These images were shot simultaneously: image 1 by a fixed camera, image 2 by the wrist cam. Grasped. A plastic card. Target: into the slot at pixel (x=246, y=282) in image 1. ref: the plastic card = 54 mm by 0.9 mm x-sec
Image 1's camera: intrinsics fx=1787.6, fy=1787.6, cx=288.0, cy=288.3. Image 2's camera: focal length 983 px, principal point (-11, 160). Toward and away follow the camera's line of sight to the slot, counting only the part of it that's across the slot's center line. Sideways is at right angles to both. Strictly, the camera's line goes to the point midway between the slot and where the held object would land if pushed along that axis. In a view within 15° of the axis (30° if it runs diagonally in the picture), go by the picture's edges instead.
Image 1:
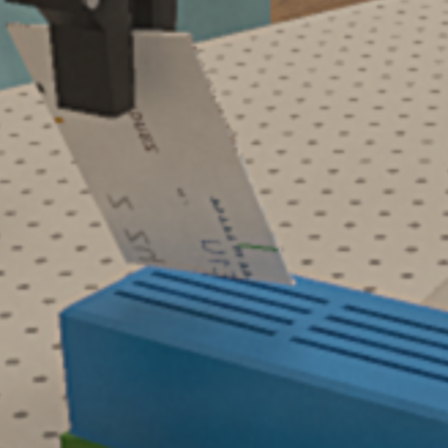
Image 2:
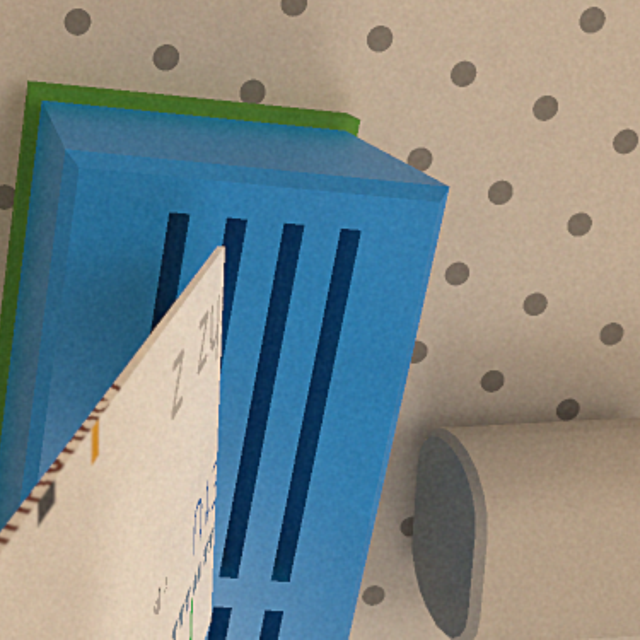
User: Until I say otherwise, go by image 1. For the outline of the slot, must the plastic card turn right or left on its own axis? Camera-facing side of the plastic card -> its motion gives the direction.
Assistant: left
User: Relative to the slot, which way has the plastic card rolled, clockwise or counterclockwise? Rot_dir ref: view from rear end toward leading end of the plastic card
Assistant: counterclockwise
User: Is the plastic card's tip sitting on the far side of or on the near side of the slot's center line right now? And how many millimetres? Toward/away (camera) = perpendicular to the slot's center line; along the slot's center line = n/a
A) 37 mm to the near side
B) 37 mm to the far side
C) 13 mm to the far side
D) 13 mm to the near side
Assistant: D
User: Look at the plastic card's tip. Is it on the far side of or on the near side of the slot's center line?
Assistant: near side
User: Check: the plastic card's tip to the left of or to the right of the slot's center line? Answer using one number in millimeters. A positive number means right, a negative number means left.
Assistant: -10
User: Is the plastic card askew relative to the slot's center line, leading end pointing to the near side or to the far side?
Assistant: far side
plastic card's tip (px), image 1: (208, 273)
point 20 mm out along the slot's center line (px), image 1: (242, 216)
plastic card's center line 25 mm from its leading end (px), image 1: (178, 208)
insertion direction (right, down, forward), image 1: [0.04, 0.92, 0.39]
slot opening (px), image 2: (314, 413)
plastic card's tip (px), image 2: (214, 439)
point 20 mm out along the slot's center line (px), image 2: (370, 491)
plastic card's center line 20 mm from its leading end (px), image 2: (180, 514)
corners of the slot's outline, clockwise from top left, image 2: (340, 228), (361, 230), (289, 582), (270, 581)
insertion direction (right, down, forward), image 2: [-0.03, -0.24, 0.97]
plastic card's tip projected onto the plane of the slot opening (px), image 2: (198, 407)
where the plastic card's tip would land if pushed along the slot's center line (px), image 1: (210, 303)
